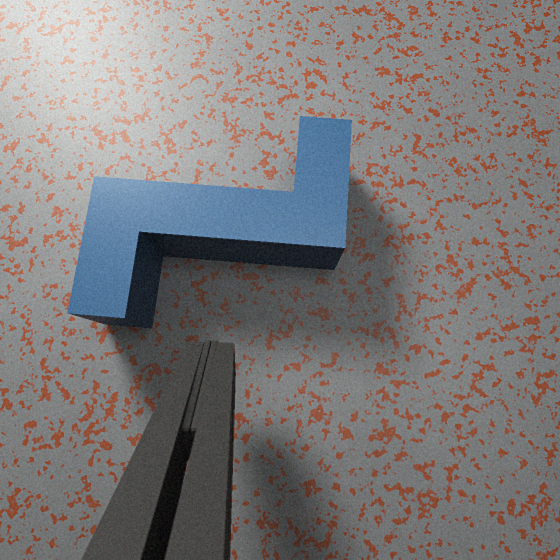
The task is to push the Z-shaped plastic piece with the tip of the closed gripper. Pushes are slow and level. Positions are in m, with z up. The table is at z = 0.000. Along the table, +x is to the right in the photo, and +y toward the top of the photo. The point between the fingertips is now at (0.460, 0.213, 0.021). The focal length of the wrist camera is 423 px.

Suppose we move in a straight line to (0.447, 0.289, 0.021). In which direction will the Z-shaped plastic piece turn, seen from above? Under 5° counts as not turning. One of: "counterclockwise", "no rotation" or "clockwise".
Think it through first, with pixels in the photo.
The push goes from (213, 354) to (182, 131).
In the photo, it goes mostly up.
The center of mass is at (223, 226). Projected to the push's height, it's at (220, 218).
The push's line passes left of the center of mass.
Pushing up, left of the center of mass, turns it clockwise.
Answer: clockwise
